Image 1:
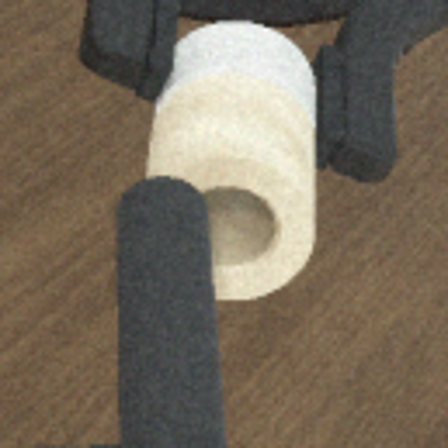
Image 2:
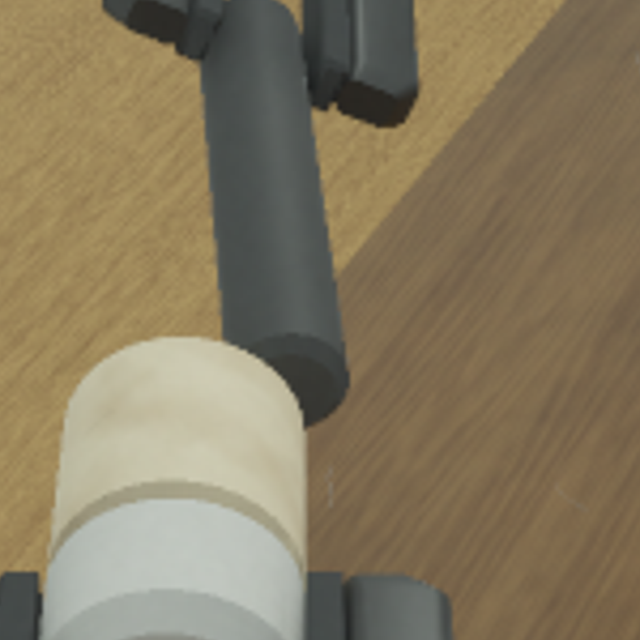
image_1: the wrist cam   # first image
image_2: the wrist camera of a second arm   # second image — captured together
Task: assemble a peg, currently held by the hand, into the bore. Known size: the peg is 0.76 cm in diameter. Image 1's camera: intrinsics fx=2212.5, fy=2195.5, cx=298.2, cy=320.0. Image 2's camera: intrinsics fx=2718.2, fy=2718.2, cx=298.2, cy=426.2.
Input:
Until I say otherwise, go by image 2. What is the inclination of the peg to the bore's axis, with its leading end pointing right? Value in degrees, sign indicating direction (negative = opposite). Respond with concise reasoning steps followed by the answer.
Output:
Leading end at (289, 391)
30 mm back along its center line: (259, 130)
If it were straight, that would be at (290, 143)
The difference has a component of 32.0 px left
At about 14.18 px/mm, that's 32.0 / 14.18 = 2.3 mm
Its rear end leans asin(2.3 / 30) = 4° that way, so its leading end points right
Answer: 4

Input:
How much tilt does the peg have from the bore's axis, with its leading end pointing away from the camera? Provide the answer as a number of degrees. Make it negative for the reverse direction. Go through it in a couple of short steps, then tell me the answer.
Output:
Leading end at (289, 391)
30 mm back along its center line: (259, 130)
If it were straight, that would be at (290, 143)
The difference has a component of 12.7 px closer to the camera
At about 12.29 px/mm, that's 12.7 / 12.29 = 1.0 mm
Its rear end leans asin(1.0 / 30) = 2° that way, so its leading end points farther from the camera
Answer: 2

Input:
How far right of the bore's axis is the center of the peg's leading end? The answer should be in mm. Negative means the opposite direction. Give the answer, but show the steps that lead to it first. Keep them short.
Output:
Leading end at (289, 391), bore at (184, 435)
Gap along the axis ≈ 2.7 mm
Pushed straight in, it lands at (289, 418)
Its miss has a component of 104.5 px right
Scale that way ≈ 16.36 px/mm
Offset = 104.5 / 16.36 = 6.4 mm
Answer: 6.4

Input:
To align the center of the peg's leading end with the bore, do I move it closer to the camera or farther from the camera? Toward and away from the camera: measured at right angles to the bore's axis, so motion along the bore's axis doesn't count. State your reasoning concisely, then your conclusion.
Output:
Image 2: leading end at (289, 391), bore at (184, 435)
Image 1: leading end at (162, 208), bore at (227, 230)
Let g be the gap along the axis, d the offset away from image 2's camera, and s the offset to the right in image 2
s ≈ 6.4 mm
In image 2 it looks 3.1 mm out along the axis: 0.6 g - 0.8 d + 0.03 s = 3.1
In image 1 it looks -1.5 mm out along the axis: 0.56 g + 0.78 d - 0.27 s = -1.5
Solving: g = 2.7 mm, d = -1.6 mm
Answer: farther
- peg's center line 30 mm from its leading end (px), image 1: (172, 437)
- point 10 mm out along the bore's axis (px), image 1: (223, 299)
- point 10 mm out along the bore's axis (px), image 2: (189, 342)
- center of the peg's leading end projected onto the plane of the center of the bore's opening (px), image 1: (163, 191)
